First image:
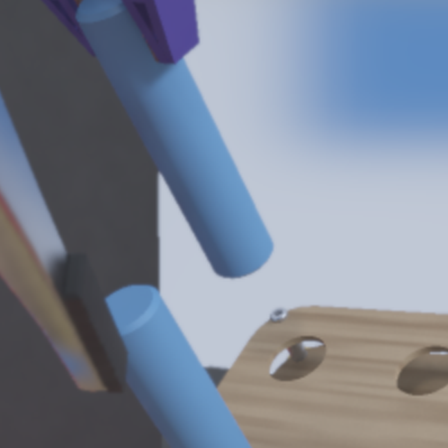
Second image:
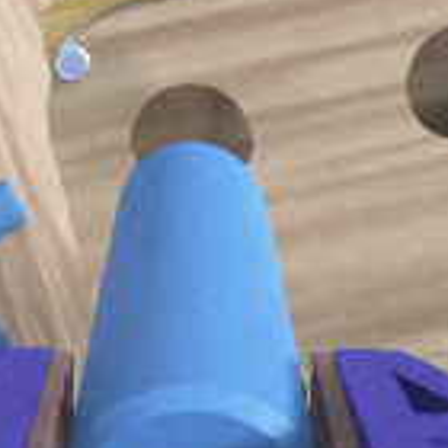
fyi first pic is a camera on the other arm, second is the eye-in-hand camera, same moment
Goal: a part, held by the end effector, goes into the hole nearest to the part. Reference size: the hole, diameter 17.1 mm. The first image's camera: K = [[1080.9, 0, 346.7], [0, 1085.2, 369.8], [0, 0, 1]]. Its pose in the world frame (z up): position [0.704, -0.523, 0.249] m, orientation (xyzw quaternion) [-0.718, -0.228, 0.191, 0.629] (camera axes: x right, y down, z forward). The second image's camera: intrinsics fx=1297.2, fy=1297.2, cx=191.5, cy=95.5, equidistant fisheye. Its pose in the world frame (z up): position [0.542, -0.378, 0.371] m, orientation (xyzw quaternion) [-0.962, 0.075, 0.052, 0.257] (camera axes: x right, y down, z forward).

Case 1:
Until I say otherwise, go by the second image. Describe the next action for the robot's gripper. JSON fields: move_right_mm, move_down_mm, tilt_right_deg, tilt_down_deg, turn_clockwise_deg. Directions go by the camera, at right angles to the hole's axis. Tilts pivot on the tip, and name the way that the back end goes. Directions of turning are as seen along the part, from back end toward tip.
{"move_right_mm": 0.0, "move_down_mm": -0.3, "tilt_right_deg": 0, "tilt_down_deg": 0, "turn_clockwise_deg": 0}
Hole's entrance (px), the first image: (296, 358)
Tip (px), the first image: (244, 259)
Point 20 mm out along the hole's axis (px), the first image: (268, 303)
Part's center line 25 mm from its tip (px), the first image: (203, 178)
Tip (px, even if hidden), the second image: (190, 211)
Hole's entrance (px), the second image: (191, 144)
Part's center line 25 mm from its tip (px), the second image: (191, 279)
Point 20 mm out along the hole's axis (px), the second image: (191, 177)
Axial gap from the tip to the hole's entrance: 35 mm
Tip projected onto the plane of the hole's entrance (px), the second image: (191, 146)
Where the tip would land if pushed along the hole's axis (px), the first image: (295, 358)
